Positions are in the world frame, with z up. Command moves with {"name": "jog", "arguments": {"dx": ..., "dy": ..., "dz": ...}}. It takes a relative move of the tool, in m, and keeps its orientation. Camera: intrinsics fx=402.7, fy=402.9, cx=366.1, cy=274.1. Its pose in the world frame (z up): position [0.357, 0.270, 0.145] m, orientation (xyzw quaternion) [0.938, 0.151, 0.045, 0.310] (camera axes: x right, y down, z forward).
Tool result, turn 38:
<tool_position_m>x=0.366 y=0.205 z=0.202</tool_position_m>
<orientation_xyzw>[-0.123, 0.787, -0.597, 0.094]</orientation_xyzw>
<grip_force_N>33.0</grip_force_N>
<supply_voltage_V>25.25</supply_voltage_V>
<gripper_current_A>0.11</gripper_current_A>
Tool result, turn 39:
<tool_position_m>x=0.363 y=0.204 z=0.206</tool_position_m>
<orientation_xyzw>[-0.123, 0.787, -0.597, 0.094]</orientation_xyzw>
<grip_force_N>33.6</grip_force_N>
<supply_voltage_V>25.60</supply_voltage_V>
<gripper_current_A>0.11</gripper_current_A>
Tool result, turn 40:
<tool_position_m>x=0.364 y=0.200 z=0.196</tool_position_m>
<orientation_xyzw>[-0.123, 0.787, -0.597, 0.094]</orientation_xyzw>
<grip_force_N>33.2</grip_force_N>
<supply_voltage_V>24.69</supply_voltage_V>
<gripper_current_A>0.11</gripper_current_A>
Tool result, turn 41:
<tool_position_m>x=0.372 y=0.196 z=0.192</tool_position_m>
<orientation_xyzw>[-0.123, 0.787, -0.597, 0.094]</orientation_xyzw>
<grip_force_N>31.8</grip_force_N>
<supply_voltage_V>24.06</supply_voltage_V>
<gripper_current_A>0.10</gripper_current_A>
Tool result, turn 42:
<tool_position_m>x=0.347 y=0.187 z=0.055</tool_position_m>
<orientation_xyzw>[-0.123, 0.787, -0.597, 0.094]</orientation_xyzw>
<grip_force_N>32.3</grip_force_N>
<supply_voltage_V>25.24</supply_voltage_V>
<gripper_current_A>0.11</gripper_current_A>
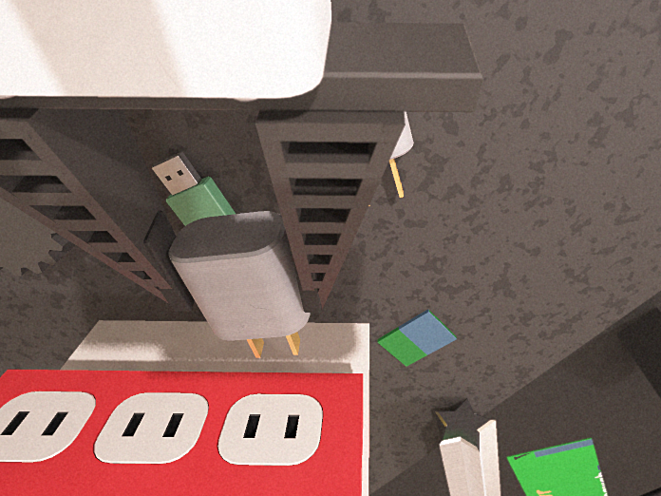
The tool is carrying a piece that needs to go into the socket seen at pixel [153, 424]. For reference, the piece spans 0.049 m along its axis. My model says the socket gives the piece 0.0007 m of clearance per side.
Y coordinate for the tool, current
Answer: 0.187 m
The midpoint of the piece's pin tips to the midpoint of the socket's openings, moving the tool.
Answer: {"name": "jog", "arguments": {"dx": -0.032, "dy": -0.025, "dz": 0.019}}
